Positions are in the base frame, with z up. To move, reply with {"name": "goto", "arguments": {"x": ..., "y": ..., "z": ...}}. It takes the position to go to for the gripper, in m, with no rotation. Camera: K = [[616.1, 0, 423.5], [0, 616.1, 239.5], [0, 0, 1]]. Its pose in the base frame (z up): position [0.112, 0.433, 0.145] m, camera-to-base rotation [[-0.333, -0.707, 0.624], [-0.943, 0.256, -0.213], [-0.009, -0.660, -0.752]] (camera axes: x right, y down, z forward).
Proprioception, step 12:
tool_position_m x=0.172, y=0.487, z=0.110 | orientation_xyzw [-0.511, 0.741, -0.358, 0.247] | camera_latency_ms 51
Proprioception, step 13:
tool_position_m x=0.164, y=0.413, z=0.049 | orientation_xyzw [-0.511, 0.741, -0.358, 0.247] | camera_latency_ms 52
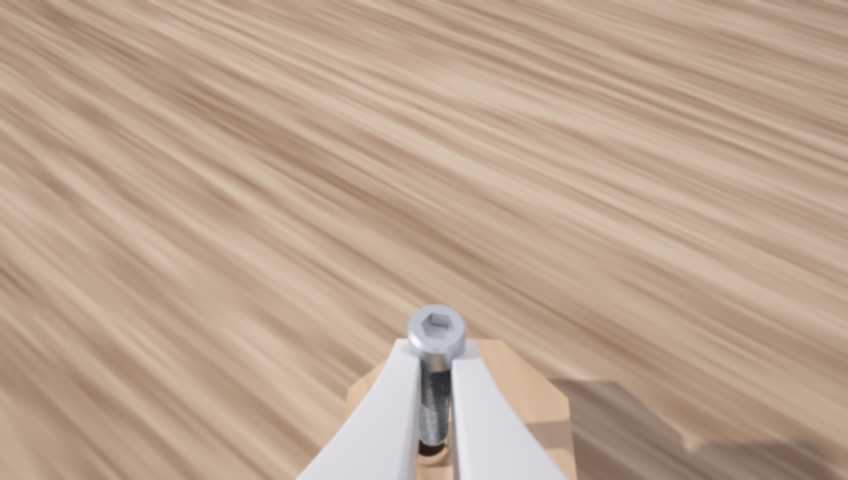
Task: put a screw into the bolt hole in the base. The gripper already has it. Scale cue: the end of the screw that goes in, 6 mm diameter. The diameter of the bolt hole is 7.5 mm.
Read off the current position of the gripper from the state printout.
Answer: x=0.164, y=0.413, z=0.049

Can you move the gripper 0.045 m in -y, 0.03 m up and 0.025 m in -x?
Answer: {"name": "goto", "arguments": {"x": 0.139, "y": 0.368, "z": 0.079}}

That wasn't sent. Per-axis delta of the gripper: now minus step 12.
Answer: x=-0.008, y=-0.074, z=-0.061
